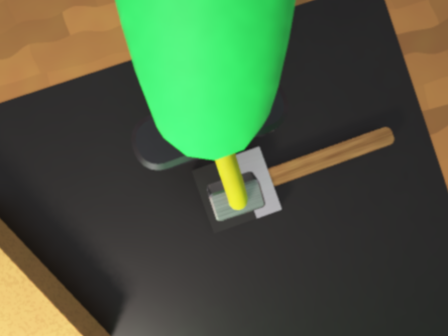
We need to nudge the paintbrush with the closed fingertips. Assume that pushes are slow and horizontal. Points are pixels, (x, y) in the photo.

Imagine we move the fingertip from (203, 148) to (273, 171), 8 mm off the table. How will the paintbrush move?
It slides along with almost no turn.
